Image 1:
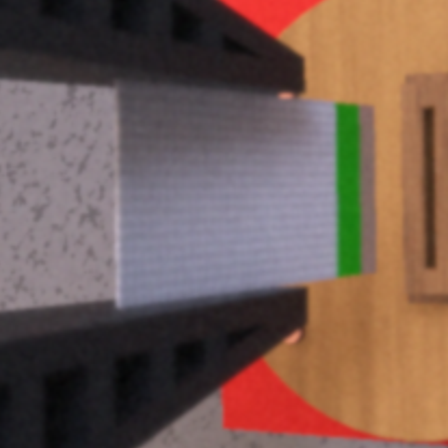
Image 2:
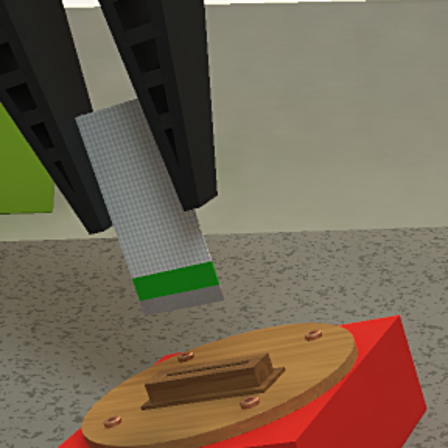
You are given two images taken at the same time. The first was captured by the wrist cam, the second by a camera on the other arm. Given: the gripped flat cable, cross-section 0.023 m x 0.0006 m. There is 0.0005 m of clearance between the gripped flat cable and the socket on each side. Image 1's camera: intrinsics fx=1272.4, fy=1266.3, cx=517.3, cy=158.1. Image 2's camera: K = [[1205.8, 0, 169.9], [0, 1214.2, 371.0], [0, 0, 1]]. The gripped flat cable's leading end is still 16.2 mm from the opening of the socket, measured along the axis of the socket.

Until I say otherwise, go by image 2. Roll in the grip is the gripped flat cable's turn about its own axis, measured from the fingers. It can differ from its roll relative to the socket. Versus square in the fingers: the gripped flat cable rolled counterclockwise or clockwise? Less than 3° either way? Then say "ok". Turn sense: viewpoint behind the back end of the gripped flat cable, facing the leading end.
ok
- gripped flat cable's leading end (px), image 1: (373, 189)
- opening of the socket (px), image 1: (429, 188)
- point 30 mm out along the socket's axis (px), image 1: (318, 190)
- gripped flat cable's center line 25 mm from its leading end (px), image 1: (267, 190)
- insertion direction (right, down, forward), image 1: [0.40, 0.01, 0.91]
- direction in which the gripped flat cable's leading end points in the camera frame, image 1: [0.40, 0.01, 0.91]
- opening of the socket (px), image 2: (205, 368)
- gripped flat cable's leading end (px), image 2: (184, 308)
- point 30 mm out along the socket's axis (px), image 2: (165, 254)
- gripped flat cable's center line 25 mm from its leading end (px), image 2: (150, 210)
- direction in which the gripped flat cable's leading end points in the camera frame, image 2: [0.32, 0.91, 0.27]
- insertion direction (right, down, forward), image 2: [0.32, 0.91, 0.27]
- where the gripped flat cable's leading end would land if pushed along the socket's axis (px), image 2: (205, 368)
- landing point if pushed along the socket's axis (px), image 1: (429, 188)
